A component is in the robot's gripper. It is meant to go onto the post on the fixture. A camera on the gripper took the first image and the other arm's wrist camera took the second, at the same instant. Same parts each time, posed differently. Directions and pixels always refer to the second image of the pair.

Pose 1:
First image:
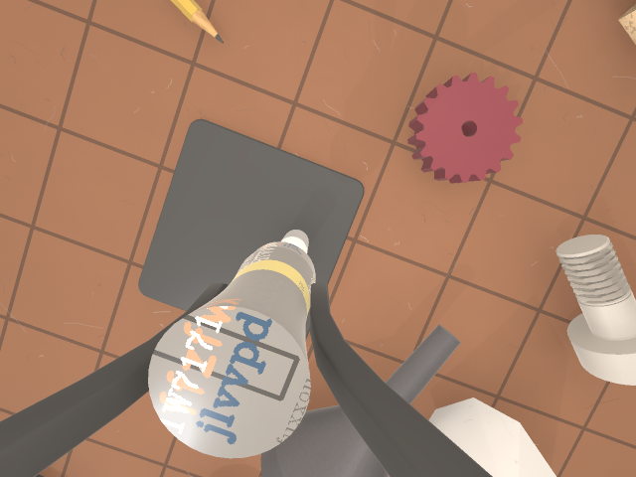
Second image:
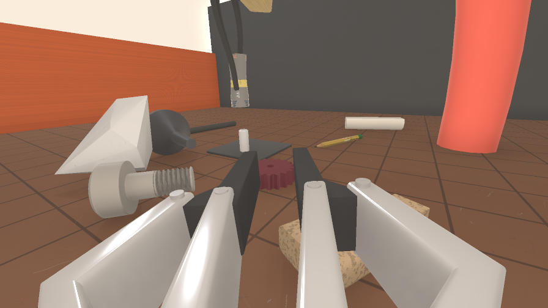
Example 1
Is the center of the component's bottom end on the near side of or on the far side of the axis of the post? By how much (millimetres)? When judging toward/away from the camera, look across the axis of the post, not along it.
2 mm to the far side

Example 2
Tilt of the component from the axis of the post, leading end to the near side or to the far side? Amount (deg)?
1° to the near side

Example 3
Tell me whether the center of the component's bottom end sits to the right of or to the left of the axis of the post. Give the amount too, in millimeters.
2 mm left

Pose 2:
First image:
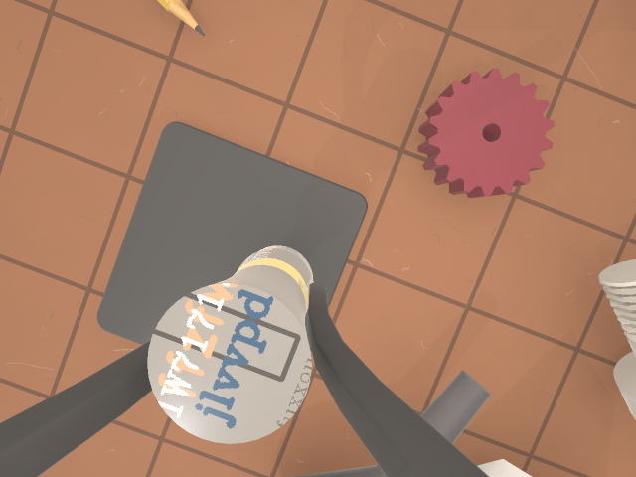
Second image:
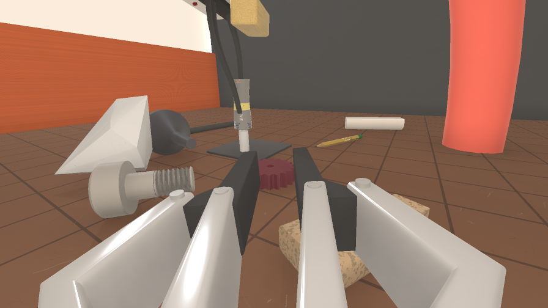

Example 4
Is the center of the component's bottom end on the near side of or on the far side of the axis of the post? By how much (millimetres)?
0 mm

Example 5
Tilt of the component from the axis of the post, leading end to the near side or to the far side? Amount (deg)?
0°

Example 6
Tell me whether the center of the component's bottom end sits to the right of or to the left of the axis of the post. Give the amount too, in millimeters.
0 mm

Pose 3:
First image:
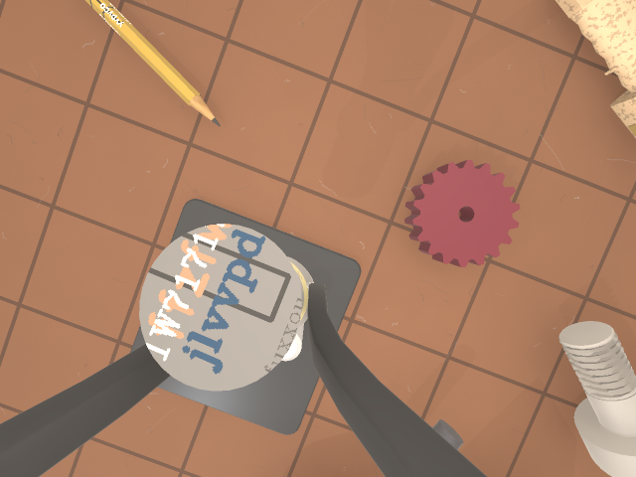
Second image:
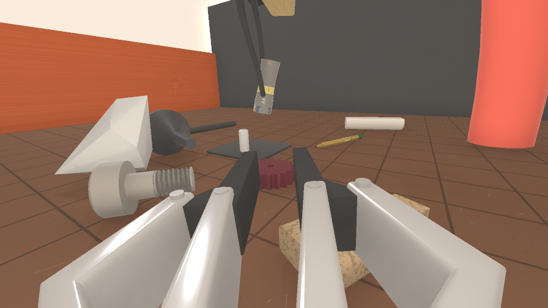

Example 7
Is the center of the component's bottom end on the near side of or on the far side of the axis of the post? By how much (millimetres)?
8 mm to the near side

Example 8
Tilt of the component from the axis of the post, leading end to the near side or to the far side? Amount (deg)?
1° to the far side

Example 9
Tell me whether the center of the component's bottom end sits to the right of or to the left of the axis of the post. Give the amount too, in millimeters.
24 mm right

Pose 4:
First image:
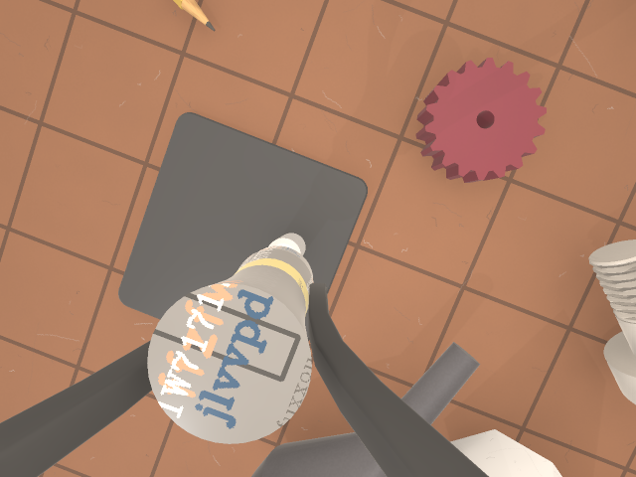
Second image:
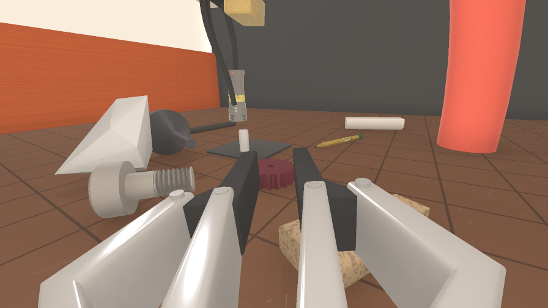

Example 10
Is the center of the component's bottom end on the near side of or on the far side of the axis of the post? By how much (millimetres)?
2 mm to the far side

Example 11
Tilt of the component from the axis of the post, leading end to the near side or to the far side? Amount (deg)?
2° to the far side

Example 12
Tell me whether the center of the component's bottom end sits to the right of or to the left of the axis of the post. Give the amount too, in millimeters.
6 mm left
